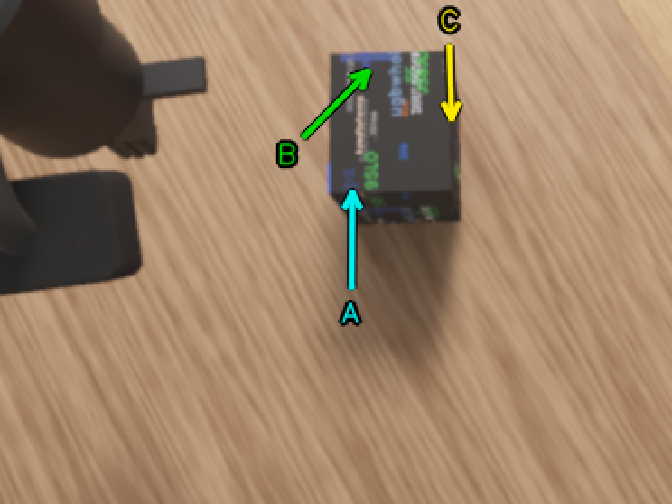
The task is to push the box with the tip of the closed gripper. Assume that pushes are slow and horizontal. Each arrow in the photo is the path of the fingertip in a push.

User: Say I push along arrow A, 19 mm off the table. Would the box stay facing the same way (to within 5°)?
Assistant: No
